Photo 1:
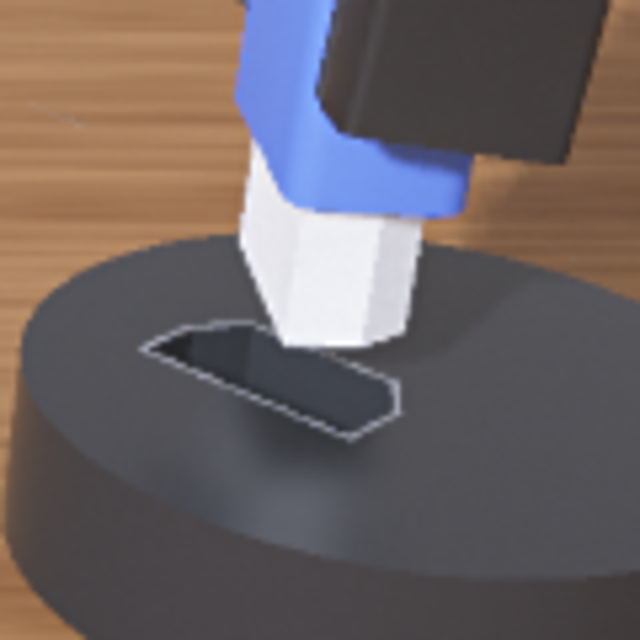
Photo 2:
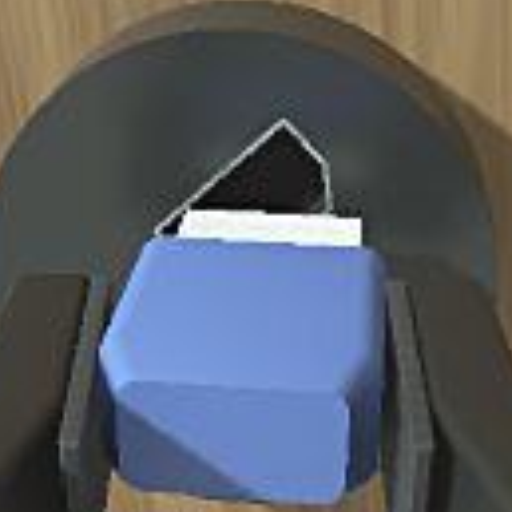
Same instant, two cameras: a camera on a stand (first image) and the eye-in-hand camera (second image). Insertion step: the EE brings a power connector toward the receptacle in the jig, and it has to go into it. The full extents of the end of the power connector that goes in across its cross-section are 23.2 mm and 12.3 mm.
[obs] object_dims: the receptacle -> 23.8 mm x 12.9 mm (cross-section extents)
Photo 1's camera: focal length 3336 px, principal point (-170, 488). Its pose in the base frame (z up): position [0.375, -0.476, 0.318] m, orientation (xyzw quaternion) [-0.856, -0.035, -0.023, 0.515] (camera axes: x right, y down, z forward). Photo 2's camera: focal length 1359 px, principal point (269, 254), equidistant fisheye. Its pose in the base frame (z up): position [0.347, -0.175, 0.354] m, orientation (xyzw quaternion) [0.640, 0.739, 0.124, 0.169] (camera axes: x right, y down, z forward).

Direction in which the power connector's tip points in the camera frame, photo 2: [0.09, -0.40, 0.91]
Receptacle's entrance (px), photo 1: (284, 372)
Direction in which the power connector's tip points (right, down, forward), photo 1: [-0.08, 0.88, 0.47]
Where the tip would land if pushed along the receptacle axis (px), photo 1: (313, 358)
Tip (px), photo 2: (273, 255)
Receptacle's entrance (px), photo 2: (252, 211)
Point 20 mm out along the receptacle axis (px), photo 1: (313, 181)

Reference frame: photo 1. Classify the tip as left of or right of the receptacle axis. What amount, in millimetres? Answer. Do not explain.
3 mm right

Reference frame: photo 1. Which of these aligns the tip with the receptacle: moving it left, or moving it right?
Left
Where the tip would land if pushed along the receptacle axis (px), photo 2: (277, 236)

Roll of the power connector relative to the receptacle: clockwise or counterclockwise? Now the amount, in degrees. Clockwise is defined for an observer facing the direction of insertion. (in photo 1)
44 degrees clockwise

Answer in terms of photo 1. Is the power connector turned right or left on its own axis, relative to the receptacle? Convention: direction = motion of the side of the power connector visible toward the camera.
Left
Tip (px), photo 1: (322, 296)
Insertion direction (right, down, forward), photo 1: [-0.08, 0.88, 0.47]
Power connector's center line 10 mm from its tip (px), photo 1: (338, 200)
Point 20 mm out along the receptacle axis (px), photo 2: (235, 270)

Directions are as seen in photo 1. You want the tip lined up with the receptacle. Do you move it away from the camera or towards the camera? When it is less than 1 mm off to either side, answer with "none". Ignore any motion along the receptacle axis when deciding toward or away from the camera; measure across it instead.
Towards
